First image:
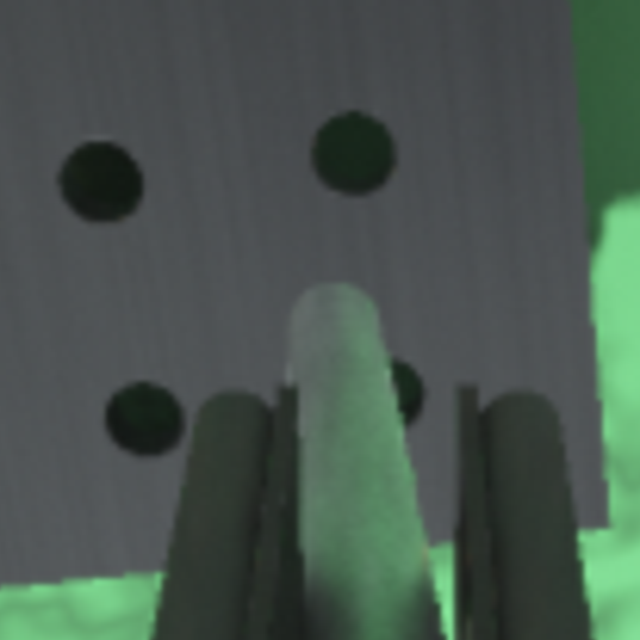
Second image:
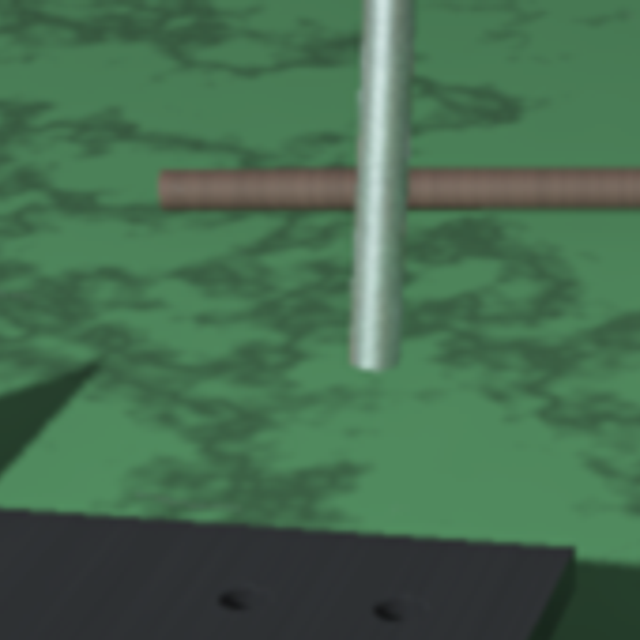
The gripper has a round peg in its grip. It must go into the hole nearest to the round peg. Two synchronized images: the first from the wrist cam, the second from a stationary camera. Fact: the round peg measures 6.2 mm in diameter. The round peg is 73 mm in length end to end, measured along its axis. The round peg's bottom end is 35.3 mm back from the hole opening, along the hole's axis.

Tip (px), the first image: (334, 327)
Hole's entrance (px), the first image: (353, 154)
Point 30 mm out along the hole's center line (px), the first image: (335, 255)
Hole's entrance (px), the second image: (400, 608)
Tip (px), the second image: (374, 361)
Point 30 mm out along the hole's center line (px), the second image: (386, 391)
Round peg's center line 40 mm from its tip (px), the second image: (388, 37)
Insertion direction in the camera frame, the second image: [0.01, 0.86, 0.51]
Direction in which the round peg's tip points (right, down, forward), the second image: [-0.09, 0.88, 0.47]
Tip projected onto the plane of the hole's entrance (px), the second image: (390, 620)
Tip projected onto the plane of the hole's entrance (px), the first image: (355, 197)
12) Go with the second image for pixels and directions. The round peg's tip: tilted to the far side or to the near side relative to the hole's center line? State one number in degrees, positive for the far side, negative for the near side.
-2
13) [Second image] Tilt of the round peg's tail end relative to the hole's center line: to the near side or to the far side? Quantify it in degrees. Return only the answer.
Far side, 2 degrees
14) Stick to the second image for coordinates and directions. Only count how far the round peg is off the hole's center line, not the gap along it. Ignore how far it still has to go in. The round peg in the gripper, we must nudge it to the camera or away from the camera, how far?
Away from the camera, 3.3 mm.
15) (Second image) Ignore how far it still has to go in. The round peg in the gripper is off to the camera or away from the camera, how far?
To the camera, 3.3 mm.
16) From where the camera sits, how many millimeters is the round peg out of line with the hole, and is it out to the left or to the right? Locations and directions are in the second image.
1.3 mm, to the left
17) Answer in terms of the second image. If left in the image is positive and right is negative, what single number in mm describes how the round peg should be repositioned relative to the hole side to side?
-1.3 mm
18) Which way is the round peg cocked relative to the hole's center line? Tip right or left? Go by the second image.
Left
